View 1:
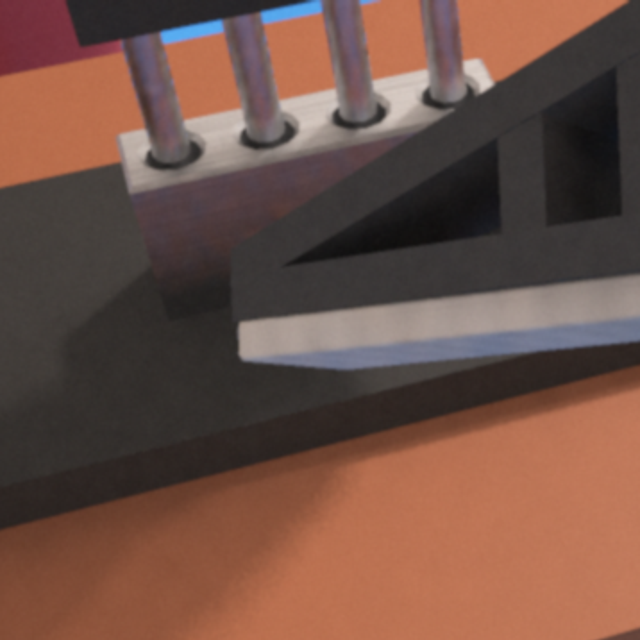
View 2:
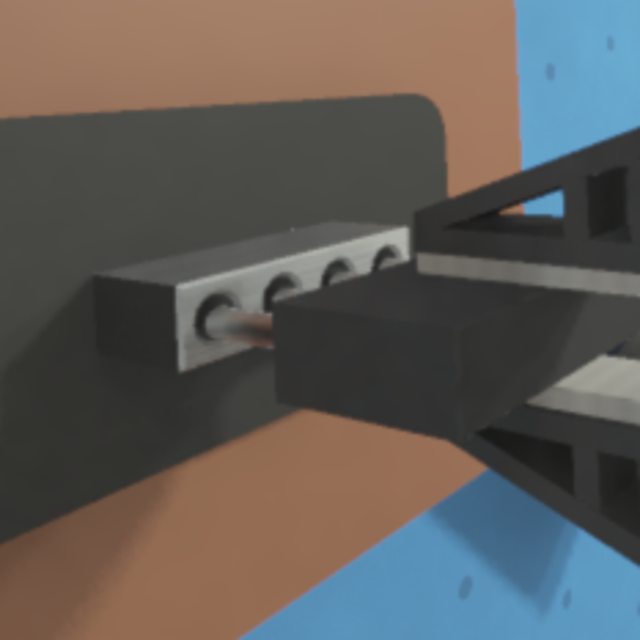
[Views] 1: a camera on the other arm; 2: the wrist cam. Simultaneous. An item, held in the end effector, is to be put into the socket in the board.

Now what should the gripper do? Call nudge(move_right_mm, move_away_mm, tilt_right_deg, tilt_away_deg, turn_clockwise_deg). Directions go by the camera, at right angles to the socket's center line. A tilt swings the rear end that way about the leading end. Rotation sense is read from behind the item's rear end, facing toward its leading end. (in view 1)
nudge(0.0, 0.4, 0, 0, 0)
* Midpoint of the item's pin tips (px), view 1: (312, 121)
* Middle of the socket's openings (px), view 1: (312, 119)
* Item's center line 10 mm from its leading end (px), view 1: (292, 14)
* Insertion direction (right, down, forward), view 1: [0.02, 0.65, 0.76]
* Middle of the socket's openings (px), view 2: (312, 289)
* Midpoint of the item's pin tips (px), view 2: (312, 293)
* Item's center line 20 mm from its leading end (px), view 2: (451, 311)
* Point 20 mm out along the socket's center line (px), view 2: (450, 307)
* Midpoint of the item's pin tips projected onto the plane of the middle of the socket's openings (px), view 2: (311, 293)
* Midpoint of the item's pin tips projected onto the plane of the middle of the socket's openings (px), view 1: (313, 122)
